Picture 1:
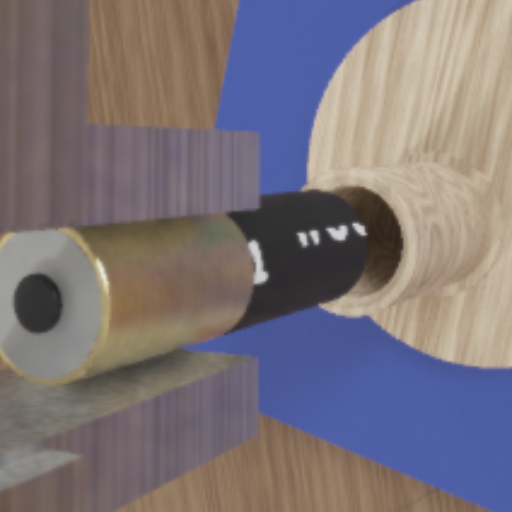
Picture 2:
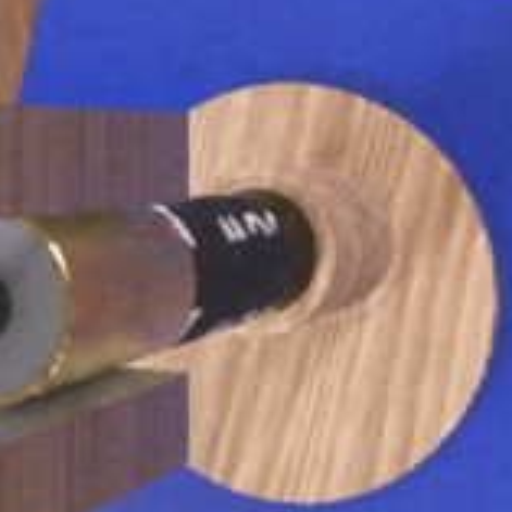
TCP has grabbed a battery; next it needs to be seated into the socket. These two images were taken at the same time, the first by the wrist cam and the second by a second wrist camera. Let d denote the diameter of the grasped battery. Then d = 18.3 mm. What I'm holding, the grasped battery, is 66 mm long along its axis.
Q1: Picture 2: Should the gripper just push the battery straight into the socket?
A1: Yes. It's lined up and straight, so push it straight in.
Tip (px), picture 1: (317, 245)
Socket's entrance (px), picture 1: (346, 242)
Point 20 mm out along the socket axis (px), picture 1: (290, 253)
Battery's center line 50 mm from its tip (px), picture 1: (126, 284)
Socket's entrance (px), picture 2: (252, 252)
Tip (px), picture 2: (229, 259)
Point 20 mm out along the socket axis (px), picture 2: (203, 261)
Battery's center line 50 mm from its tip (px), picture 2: (60, 291)
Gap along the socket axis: 10.6 mm
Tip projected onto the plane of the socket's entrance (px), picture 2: (253, 254)
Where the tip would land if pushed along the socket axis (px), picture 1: (345, 239)
